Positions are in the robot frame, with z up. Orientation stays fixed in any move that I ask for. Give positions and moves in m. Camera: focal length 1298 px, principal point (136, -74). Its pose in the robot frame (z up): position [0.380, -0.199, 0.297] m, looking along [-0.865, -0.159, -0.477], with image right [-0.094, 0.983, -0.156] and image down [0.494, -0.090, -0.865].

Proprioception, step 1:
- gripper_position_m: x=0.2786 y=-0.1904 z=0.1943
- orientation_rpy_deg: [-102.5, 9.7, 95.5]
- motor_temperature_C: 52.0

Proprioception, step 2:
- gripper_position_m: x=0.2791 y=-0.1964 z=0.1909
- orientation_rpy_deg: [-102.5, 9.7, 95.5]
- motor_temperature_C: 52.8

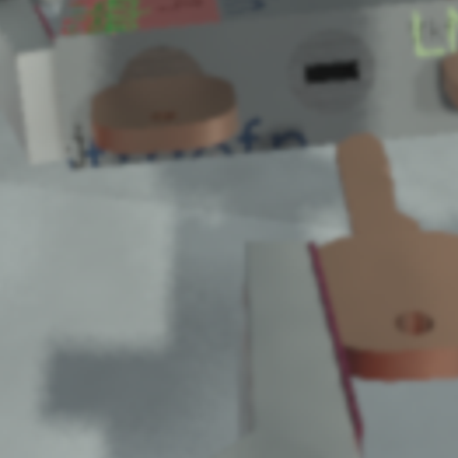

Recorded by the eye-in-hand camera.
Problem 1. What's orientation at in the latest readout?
[-102.5, 9.7, 95.5]
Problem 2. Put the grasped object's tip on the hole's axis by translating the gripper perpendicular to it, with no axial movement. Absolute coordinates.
x=0.2791 y=-0.1964 z=0.1909
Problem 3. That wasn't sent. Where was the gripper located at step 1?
x=0.2786 y=-0.1904 z=0.1943
